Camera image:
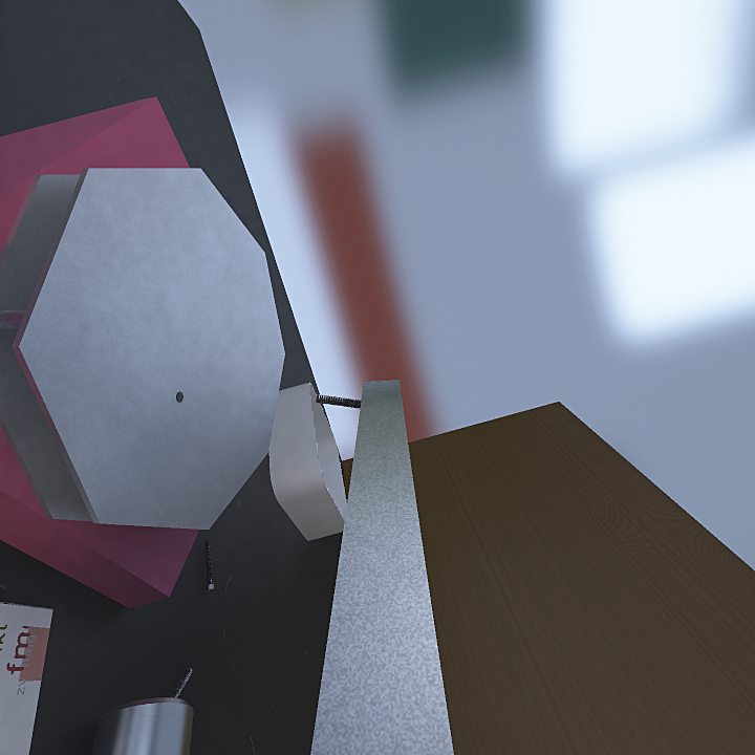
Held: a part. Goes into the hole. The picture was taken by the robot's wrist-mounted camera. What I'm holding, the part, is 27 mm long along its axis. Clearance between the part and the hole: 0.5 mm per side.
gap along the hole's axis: 53.2 mm
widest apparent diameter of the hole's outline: 11 px
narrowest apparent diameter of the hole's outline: 7 px
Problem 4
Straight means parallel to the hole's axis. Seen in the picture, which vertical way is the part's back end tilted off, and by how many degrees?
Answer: Down, 6°
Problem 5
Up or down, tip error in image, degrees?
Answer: Up 6°
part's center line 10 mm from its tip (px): (345, 402)
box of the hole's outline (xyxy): [175, 391, 183, 402]
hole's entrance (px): (179, 397)
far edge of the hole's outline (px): (183, 397)
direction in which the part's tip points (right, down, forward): [-0.96, -0.11, 0.27]
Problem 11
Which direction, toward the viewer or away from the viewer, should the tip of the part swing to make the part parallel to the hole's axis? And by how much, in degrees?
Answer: toward, 1 degree
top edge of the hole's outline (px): (179, 391)
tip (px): (316, 398)
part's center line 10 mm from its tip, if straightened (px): (345, 398)
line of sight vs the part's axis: 67 degrees
